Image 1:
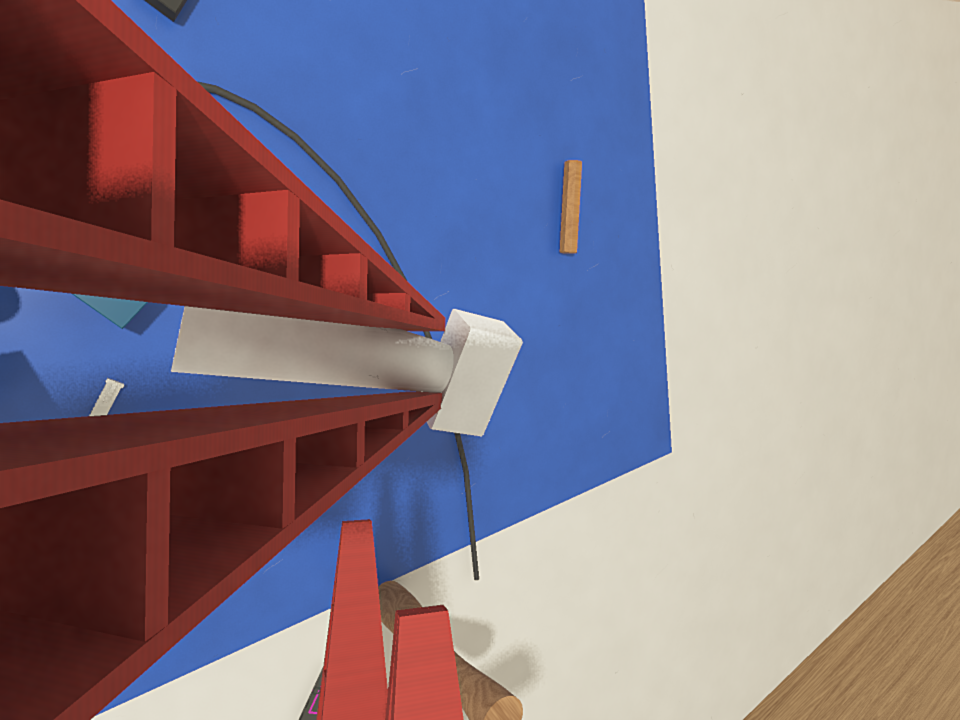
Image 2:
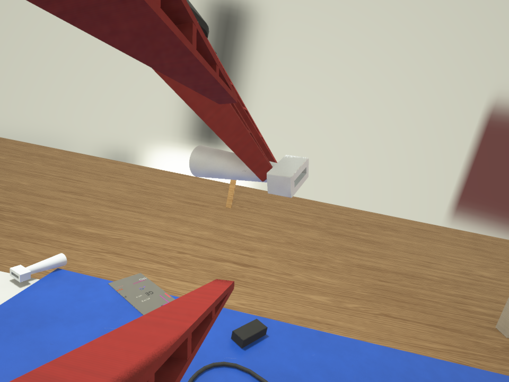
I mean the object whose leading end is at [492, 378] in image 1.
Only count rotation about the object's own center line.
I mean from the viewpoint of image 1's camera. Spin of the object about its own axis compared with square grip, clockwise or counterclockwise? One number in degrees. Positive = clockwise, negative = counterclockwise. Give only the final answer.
26
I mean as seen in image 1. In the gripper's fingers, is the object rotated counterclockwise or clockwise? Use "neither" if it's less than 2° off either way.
clockwise
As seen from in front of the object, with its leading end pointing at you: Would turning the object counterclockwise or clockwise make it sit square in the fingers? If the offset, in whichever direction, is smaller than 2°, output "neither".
clockwise
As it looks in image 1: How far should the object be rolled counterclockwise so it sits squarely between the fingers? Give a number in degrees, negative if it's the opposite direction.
26
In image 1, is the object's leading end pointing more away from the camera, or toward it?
away
